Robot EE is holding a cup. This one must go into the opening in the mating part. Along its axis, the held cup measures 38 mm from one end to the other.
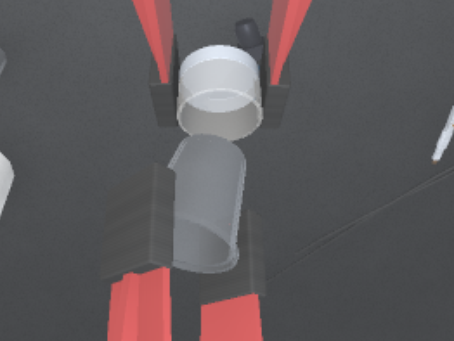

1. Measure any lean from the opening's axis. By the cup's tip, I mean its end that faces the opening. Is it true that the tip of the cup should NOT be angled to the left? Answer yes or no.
no

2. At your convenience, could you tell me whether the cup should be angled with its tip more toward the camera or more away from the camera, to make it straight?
Toward

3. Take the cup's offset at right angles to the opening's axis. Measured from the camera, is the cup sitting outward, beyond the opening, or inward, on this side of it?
Outward

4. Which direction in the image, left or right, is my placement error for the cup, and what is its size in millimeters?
Left, 3 mm
